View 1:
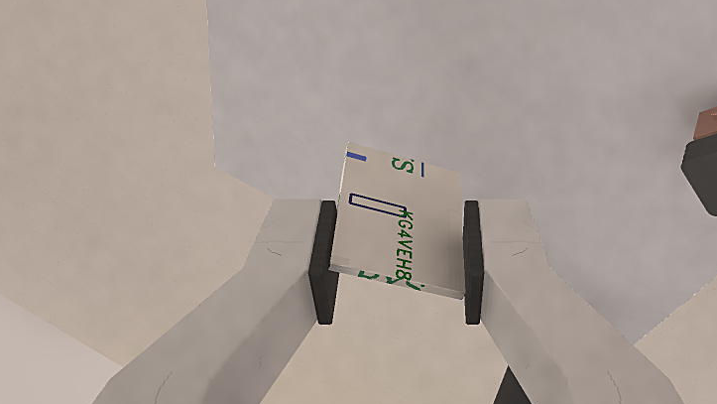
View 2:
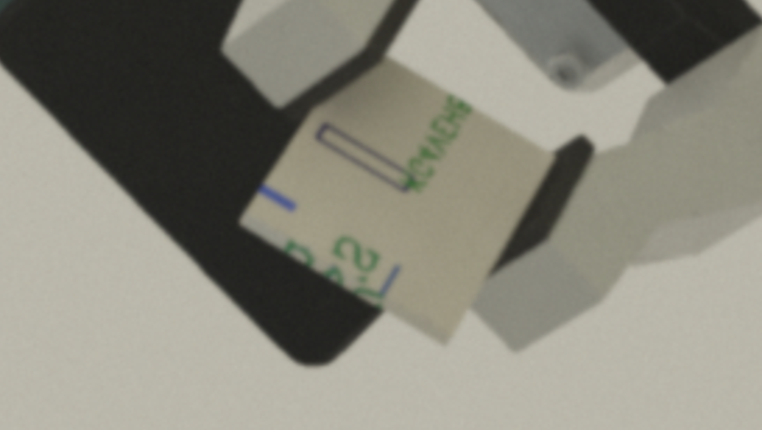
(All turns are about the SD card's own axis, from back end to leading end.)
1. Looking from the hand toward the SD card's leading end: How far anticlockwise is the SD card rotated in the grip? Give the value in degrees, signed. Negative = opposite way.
-20
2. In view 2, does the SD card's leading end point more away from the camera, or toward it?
Toward
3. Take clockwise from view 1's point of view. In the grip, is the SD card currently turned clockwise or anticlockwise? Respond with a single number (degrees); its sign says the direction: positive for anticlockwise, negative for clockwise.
-20
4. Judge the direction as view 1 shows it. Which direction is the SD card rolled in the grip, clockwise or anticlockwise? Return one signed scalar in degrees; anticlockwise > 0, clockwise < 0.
-20
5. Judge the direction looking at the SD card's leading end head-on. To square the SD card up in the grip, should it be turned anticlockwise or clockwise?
Clockwise
